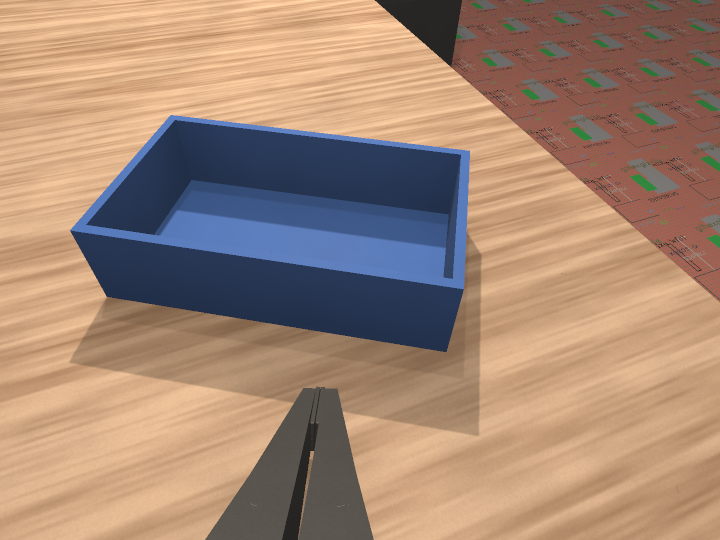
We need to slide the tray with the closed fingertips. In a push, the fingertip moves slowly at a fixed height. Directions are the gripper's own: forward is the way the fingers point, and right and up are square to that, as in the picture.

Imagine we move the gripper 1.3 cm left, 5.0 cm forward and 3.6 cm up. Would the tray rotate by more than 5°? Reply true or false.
false
